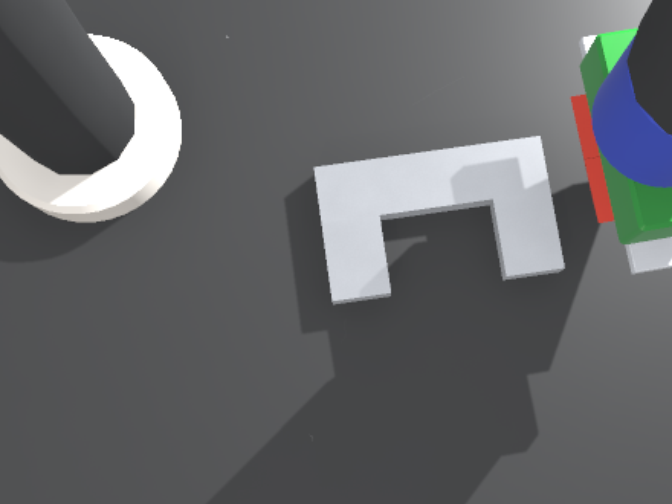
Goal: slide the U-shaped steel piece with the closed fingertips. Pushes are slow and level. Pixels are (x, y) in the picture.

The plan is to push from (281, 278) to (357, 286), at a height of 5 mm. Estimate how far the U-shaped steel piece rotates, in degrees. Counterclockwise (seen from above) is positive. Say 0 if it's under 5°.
10

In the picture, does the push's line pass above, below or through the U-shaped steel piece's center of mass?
Below it
